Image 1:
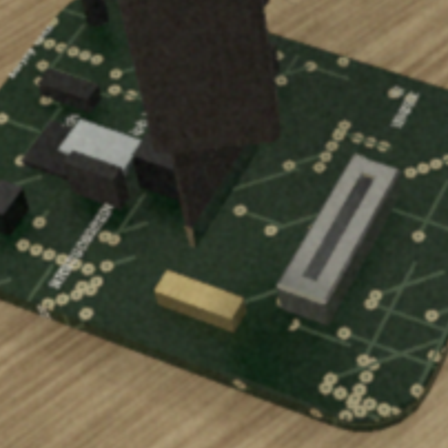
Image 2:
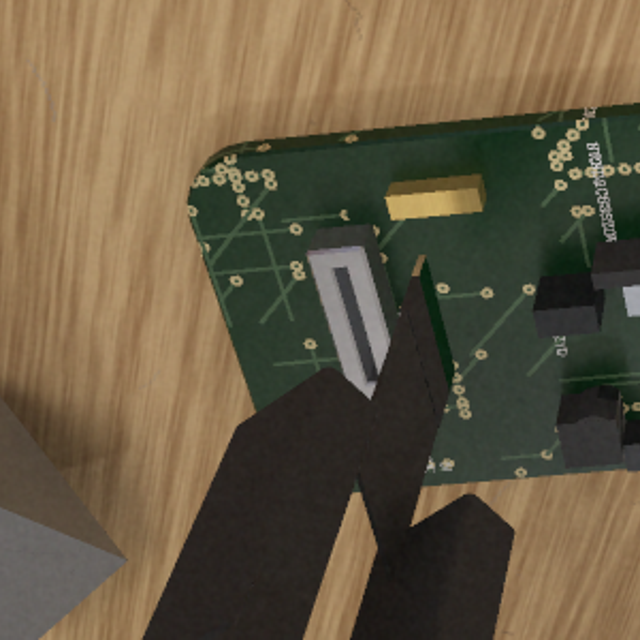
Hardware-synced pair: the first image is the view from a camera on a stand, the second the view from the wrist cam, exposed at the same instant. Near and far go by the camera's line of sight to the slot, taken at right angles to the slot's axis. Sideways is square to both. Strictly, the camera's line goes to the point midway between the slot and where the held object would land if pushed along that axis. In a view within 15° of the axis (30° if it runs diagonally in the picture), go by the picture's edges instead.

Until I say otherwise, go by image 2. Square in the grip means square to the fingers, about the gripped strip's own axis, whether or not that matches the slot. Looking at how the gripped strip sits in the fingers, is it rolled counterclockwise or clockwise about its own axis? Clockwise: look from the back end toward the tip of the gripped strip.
clockwise

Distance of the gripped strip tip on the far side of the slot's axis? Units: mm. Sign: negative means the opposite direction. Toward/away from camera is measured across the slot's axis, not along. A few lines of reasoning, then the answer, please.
Image 2: tip at (437, 314), slot at (356, 327)
Image 1: tip at (225, 196), slot at (339, 225)
Let g be the gap along the axis, d the offset away from image 2's camera, and s the offset to the right in image 2
s ≈ 8.3 mm
In image 2 it looks -4.3 mm out along the axis: 0.63 g + 0.77 d - 0.02 s = -4.3
In image 1 it looks -13.6 mm across the axis (right is positive): 0.86 d - 0.52 s = -13.6
Solving: g = 6.6 mm, d = -10.8 mm
=> -10.8
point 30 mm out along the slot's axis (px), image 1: (322, 71)
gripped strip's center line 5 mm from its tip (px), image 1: (220, 172)
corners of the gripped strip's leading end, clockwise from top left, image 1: (253, 147), (258, 149), (195, 248), (189, 245)
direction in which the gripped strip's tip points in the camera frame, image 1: [0.00, 0.67, 0.75]
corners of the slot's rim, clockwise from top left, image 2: (332, 270), (345, 268), (378, 383), (366, 384)
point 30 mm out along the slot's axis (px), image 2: (289, 505)
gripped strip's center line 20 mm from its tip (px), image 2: (401, 431)
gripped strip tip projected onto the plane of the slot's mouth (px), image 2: (448, 278)
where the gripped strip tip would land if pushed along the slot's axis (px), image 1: (231, 228)
